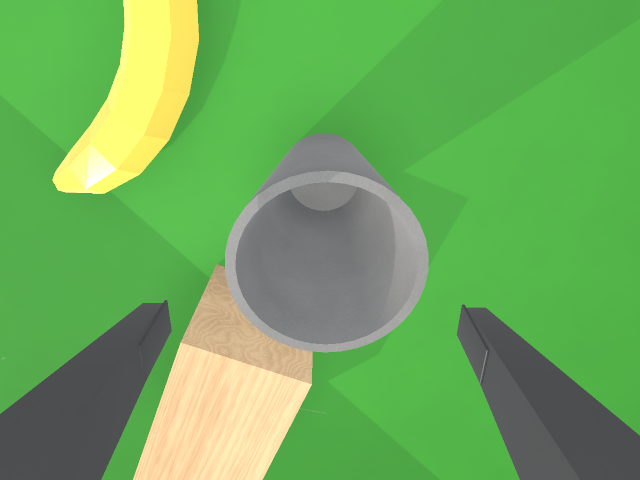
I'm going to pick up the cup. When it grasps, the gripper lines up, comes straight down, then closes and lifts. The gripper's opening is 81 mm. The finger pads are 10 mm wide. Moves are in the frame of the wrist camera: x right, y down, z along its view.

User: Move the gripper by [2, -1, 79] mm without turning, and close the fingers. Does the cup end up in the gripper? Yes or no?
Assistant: No
